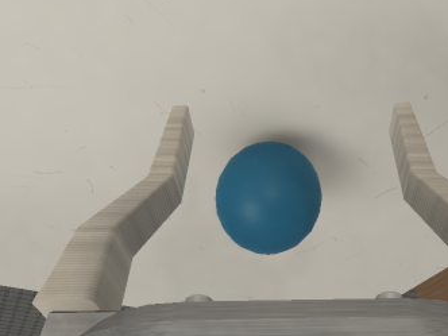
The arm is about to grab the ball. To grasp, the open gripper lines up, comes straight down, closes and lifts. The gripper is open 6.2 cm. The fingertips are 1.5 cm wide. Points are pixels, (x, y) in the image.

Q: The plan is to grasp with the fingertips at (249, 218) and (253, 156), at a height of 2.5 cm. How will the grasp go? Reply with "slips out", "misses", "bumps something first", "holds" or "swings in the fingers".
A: holds
